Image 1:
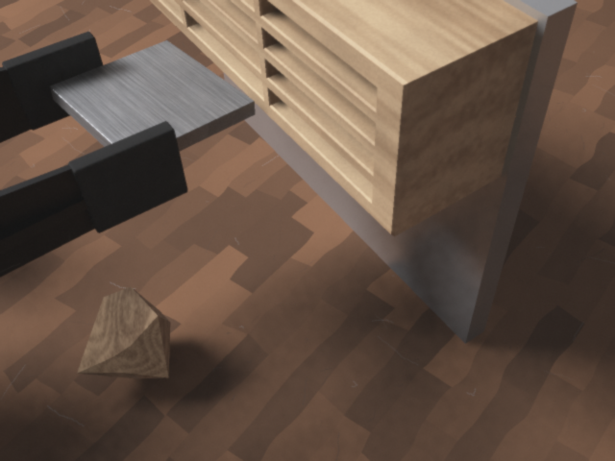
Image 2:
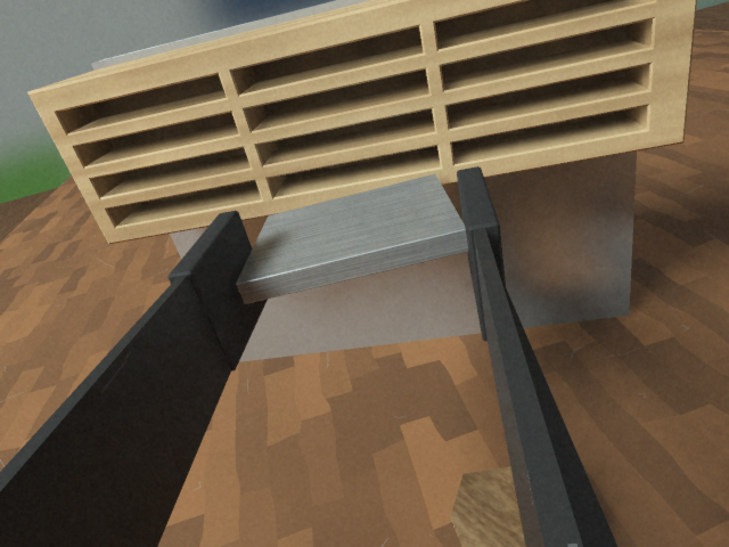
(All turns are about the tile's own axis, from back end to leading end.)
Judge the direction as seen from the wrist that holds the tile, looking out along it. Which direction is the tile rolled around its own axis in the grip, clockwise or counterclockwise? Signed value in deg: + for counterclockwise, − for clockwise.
2

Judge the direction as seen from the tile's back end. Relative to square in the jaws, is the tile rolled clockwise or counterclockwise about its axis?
counterclockwise

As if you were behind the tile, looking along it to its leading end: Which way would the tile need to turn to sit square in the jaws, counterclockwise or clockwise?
clockwise

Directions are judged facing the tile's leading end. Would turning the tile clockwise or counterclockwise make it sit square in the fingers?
counterclockwise
